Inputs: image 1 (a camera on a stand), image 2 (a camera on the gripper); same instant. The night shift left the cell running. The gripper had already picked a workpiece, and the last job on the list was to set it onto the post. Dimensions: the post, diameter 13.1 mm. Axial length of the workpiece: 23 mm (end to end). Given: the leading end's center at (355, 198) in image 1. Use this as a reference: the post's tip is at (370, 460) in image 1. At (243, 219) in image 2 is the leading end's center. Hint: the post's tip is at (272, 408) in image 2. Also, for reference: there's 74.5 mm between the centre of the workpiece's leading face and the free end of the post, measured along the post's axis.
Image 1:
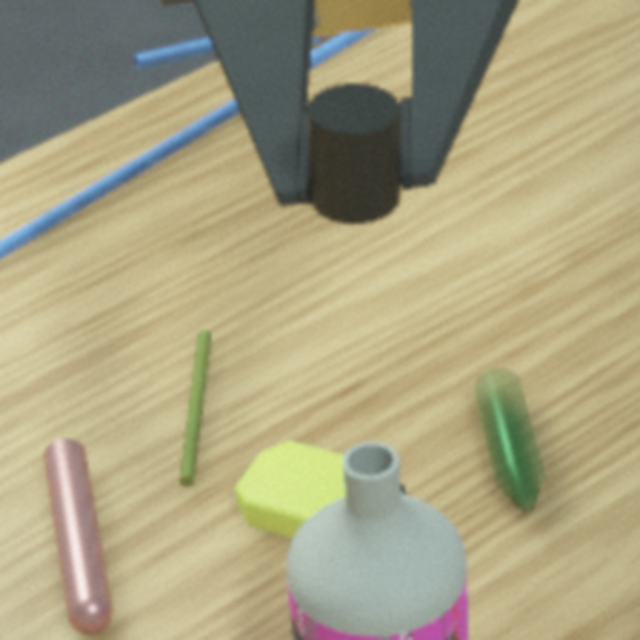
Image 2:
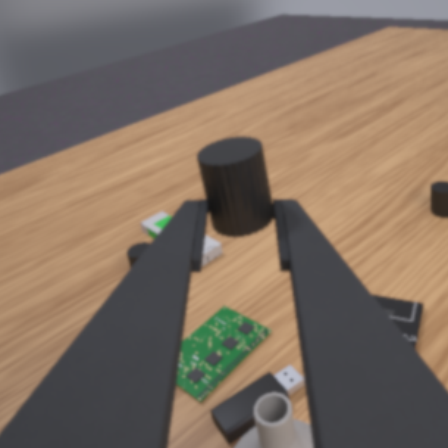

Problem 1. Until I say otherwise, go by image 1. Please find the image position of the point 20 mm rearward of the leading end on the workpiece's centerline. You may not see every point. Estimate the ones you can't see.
(354, 119)

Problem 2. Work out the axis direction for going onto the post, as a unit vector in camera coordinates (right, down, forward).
[0.03, 0.77, 0.64]

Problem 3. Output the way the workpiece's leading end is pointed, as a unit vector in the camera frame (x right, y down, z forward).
[-0.01, 0.77, 0.64]

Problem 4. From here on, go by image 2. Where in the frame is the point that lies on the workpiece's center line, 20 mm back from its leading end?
(231, 158)

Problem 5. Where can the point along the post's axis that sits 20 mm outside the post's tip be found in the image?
(265, 363)

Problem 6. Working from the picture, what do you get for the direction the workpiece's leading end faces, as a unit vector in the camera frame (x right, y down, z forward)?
[0.17, 0.93, 0.32]

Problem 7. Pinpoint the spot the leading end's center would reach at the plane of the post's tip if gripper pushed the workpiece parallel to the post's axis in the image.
(272, 406)

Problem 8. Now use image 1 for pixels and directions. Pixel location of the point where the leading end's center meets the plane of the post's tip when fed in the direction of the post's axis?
(370, 462)

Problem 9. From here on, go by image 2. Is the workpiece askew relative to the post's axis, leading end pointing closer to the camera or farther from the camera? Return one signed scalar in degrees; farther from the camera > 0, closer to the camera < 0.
-0.3

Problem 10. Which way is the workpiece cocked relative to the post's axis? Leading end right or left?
Right

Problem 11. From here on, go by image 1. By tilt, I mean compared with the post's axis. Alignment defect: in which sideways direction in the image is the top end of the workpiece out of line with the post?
Right
